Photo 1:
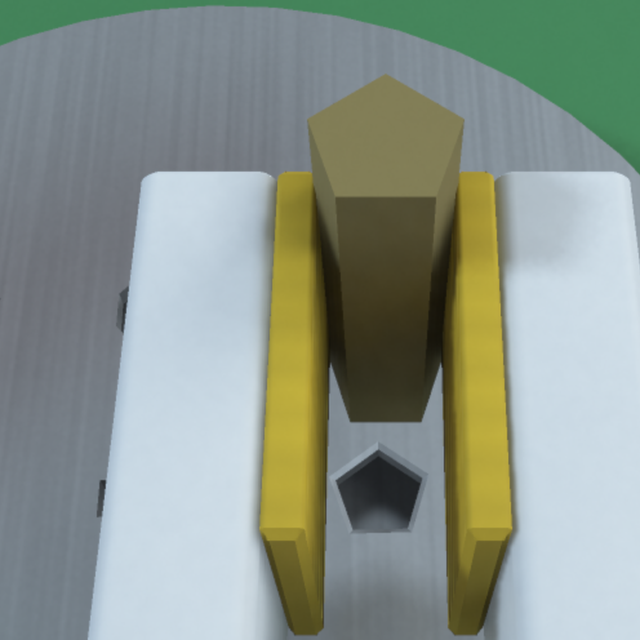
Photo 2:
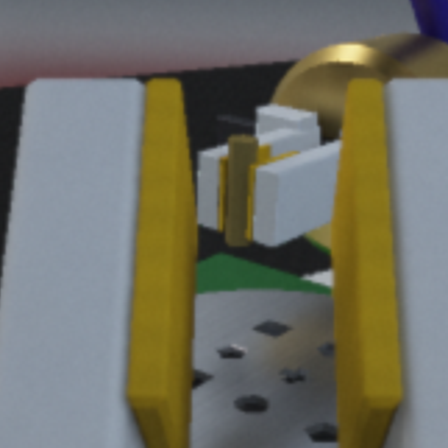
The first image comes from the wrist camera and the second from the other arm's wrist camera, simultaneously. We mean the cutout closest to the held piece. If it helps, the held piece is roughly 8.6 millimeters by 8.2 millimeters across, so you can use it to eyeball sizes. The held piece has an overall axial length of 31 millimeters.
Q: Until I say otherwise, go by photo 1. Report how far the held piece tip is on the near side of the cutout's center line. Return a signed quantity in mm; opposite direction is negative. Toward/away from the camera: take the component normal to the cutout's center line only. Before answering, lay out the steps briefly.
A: Photo 1: lower end at (385, 378), cutout at (379, 491)
Photo 2: lower end at (239, 242), cutout at (231, 351)
Let g be the gap along the axis, d the offset away from photo 1's camera, and s the offset to the right in photo 1
s ≈ 0.6 mm
In photo 1 it looks 8.5 mm out along the axis: 0.33 g + 0.95 d - 0.01 s = 8.5
In photo 2 it looks 31.7 mm out along the axis: 0.9 g - 0.35 d + 0.27 s = 31.7
Solving: g = 33.9 mm, d = -2.8 mm
Final answer: 2.8

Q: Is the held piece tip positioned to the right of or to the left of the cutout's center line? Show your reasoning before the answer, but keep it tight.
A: Lower end at (385, 378), cutout at (379, 491)
Gap along the axis ≈ 34.1 mm
Pushed straight in, it lands at (385, 516)
Its miss has a component of 6.2 px right
Scale that way ≈ 9.83 px/mm
Offset = 6.2 / 9.83 = 0.6 mm
Final answer: right

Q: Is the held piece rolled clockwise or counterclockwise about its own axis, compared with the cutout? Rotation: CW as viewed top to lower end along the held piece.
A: clockwise

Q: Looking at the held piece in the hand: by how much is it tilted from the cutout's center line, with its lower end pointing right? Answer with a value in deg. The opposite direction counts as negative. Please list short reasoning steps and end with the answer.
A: Lower end at (385, 378)
30 mm back along its center line: (385, 155)
If it were straight, that would be at (385, 155)
The difference has a component of 0.0 px left
At about 18.09 px/mm, that's 0.0 / 18.09 = 0.0 mm
Its top leans asin(0.0 / 30) = 0° that way
Final answer: 0
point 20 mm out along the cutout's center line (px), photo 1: (378, 415)
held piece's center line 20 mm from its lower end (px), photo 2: (241, 177)
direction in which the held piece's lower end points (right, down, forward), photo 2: [-0.04, 0.96, 0.28]
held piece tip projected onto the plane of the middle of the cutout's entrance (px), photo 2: (235, 348)
